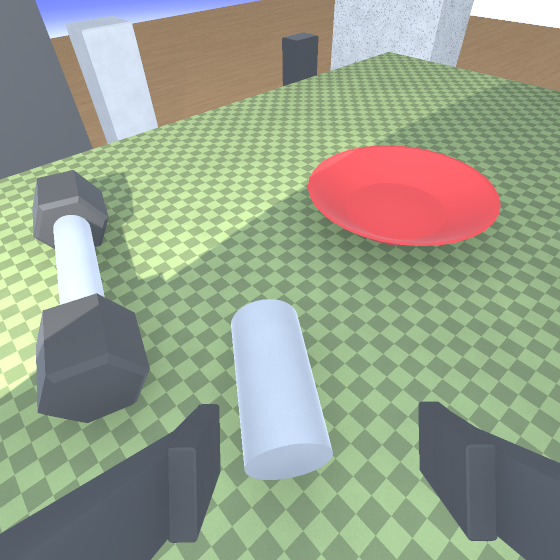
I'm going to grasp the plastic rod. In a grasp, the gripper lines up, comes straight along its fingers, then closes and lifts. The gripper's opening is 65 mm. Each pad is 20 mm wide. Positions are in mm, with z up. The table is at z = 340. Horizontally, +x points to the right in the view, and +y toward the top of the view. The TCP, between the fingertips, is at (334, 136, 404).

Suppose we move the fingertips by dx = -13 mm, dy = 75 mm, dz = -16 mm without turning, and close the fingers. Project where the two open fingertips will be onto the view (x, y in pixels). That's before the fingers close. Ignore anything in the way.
(215, 302) and (345, 300)

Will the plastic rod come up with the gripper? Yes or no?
No

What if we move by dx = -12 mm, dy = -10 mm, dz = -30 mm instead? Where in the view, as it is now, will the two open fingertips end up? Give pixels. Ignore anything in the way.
(197, 499) and (374, 497)

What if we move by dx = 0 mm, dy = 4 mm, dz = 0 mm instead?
(221, 427) and (415, 424)
